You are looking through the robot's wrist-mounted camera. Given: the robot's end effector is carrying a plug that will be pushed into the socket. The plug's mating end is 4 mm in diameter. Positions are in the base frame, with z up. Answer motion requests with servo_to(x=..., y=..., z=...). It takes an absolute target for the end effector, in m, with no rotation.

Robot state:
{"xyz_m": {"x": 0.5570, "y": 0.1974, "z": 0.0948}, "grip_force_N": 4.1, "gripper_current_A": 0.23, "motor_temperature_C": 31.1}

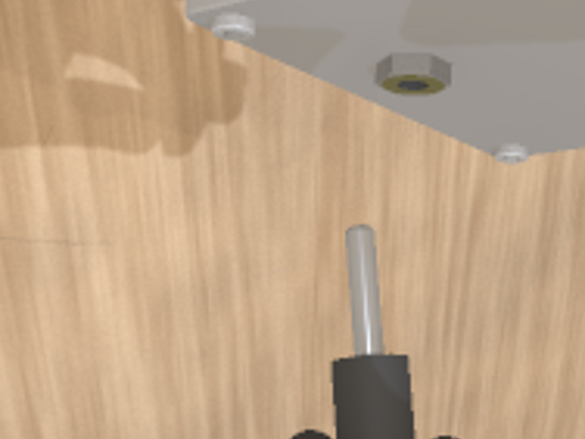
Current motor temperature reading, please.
31.1 C
